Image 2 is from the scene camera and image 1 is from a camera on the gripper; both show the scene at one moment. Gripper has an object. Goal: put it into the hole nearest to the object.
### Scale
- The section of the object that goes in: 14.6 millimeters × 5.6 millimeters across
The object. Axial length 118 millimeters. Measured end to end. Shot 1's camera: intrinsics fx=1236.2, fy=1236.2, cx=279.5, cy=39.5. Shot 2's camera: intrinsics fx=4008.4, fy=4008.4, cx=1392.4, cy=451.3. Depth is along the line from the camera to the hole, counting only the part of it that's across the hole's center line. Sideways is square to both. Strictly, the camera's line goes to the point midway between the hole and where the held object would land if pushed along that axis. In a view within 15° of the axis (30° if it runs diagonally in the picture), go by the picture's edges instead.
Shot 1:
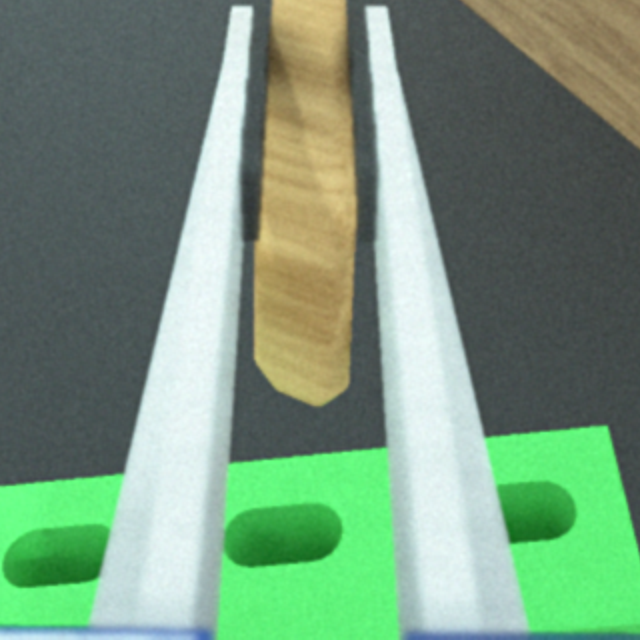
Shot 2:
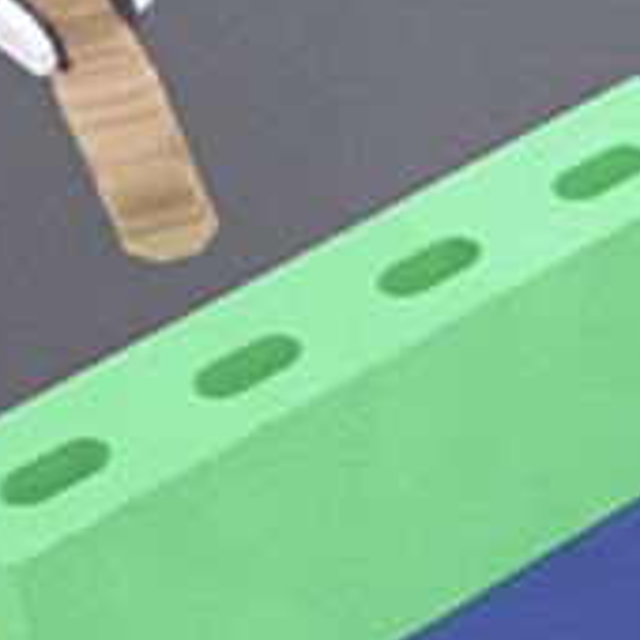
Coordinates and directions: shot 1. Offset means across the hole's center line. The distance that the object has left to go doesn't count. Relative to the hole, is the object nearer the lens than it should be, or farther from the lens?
Farther
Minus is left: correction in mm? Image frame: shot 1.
-8.5 mm
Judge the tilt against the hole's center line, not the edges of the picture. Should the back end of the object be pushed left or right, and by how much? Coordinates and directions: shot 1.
Left, 12°
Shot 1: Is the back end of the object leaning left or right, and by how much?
Right, 12°
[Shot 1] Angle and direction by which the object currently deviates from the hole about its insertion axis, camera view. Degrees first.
29° clockwise
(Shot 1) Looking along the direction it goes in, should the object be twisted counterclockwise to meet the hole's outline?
Yes.
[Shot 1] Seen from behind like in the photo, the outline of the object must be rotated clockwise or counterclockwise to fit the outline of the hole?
counterclockwise
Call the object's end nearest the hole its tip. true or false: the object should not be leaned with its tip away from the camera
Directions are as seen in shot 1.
false
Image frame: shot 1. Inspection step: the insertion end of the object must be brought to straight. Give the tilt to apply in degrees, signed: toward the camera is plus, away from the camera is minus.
-6°
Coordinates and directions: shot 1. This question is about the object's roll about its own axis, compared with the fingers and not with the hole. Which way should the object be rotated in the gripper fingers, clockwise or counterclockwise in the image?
Counterclockwise
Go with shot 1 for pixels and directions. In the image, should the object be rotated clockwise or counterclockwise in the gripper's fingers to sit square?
counterclockwise
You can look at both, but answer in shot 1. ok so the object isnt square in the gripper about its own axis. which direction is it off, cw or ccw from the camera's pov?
cw
